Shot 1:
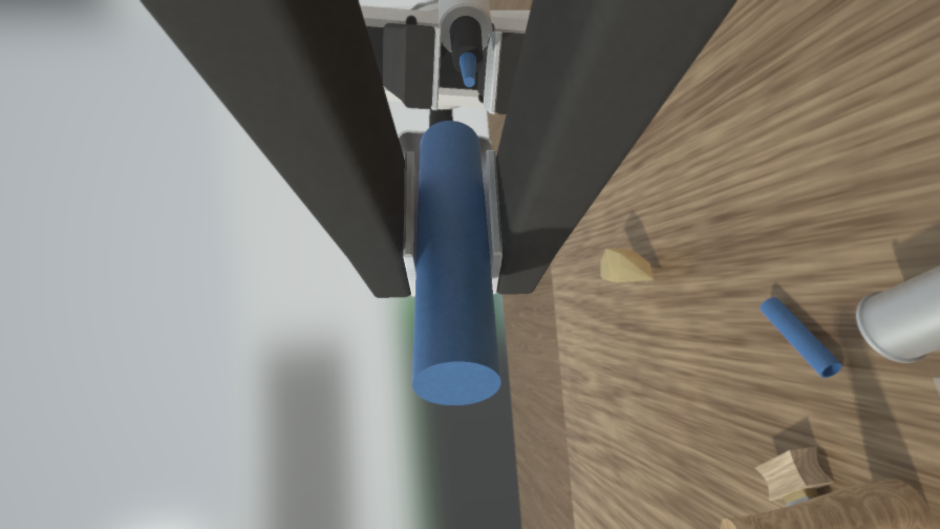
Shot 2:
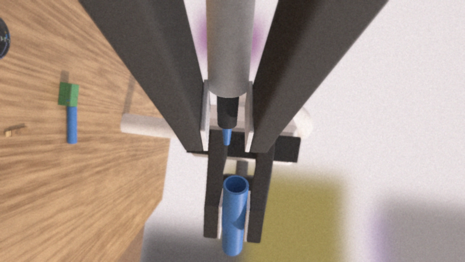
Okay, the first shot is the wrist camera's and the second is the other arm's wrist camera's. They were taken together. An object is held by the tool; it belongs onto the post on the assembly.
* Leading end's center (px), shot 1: (450, 145)
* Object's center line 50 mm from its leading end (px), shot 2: (232, 239)
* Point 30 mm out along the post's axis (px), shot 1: (475, 157)
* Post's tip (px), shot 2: (226, 143)
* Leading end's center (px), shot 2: (235, 184)
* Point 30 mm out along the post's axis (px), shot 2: (225, 189)
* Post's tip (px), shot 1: (469, 82)
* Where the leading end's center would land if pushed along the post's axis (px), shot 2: (238, 143)
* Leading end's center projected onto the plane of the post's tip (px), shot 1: (448, 81)
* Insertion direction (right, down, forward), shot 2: [0.04, -0.79, -0.61]
